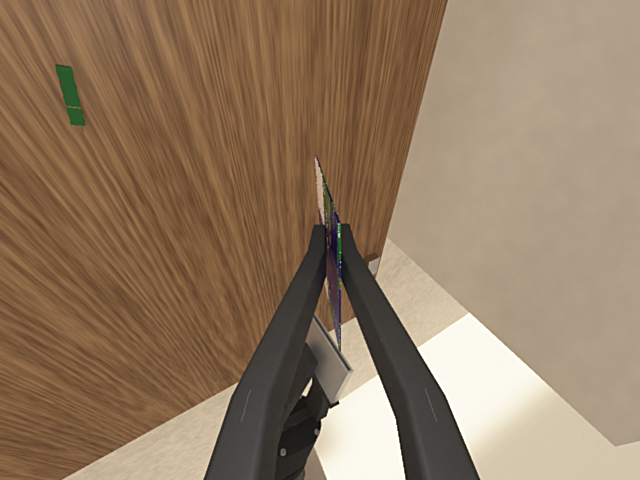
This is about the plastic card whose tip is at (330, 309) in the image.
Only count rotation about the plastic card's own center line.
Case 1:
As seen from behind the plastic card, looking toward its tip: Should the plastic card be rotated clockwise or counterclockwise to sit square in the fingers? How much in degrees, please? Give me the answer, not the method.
Clockwise, 10°
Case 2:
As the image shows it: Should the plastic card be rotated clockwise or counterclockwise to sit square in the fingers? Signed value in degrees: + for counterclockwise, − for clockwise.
-10
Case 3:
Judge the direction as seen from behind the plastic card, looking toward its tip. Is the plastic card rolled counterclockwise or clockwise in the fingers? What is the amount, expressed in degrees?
Counterclockwise, 10°
